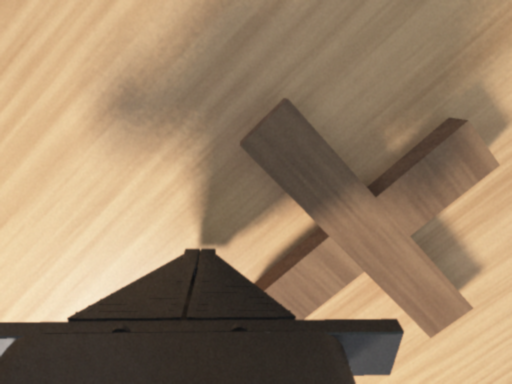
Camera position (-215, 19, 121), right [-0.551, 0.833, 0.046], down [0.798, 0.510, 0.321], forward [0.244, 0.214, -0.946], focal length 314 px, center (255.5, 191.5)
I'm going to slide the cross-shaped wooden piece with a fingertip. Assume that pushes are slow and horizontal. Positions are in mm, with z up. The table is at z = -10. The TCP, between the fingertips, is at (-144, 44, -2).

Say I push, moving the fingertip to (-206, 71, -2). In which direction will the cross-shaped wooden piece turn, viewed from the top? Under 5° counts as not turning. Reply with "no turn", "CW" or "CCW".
CW

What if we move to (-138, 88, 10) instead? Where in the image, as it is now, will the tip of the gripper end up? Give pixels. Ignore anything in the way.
(278, 329)

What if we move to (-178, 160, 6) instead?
(449, 327)

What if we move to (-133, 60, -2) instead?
(220, 292)

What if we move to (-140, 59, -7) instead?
(224, 274)
